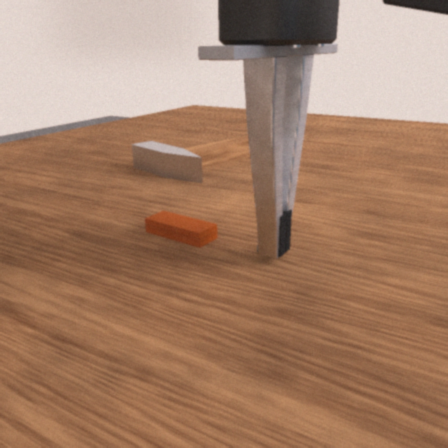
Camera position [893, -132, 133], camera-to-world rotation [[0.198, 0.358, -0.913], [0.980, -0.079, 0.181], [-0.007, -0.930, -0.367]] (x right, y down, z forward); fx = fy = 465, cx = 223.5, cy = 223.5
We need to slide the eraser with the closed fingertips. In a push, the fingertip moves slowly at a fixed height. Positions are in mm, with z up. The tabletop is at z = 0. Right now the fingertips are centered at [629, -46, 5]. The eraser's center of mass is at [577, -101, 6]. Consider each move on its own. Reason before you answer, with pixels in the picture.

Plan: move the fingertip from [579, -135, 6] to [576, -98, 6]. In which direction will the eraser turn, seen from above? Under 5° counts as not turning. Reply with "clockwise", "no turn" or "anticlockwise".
Center of mass: [180, 228]
Path: [134, 232] to [185, 227]
The line of the push goes through the center of mass.
The fingertip meets that side 40° from head-on, so it slides along it, and the force ends up left of the center of mass.
That turns it clockwise.
Answer: clockwise

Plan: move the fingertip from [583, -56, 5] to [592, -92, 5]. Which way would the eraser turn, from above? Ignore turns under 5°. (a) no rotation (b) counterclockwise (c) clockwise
Center of mass: [180, 228]
Path: [243, 226] to [196, 235]
Looking along the push, its line passes 17 mm left of the center of mass.
Pushing on the left turns it clockwise.
Answer: c

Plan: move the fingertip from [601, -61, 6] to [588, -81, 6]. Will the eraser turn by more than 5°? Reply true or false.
Center of mass: [180, 228]
Path: [241, 236] to [211, 231]
Looking along the push, its line passes 2 mm right of the center of mass.
That leaves almost no lever to turn it.
Answer: false

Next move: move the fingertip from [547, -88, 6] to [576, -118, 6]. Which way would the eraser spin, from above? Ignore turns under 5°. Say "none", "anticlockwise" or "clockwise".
Center of mass: [180, 228]
Path: [193, 212] to [158, 228]
Looking along the push, its line passes 12 mm right of the center of mass.
Pushing on the right turns it counterclockwise.
Answer: anticlockwise

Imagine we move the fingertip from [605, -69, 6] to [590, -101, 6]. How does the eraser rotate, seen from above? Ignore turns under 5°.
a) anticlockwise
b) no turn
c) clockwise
Center of mass: [180, 228]
Path: [232, 239] to [183, 235]
Looking along the push, its line passes 12 mm left of the center of mass.
Pushing on the left turns it clockwise.
Answer: c
